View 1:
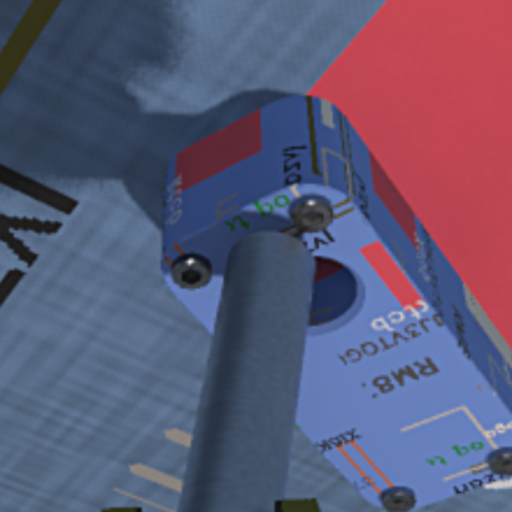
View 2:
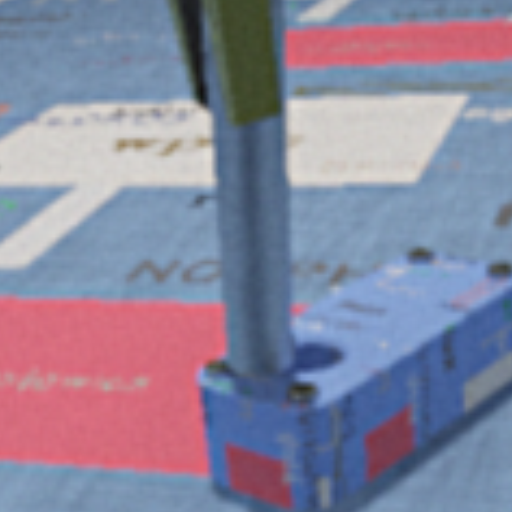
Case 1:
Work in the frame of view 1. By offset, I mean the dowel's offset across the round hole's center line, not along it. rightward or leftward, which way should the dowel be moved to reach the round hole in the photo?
rightward
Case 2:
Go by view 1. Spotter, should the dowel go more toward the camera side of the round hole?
No
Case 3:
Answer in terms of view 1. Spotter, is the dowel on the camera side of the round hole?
Yes
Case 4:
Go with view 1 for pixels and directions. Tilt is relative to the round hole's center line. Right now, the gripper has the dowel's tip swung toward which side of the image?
Right
